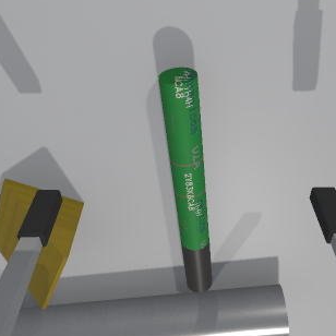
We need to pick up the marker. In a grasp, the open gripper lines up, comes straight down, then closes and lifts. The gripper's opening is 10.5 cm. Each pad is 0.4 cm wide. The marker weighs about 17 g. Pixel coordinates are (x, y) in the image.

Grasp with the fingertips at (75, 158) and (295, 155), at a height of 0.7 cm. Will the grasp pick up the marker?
Yes
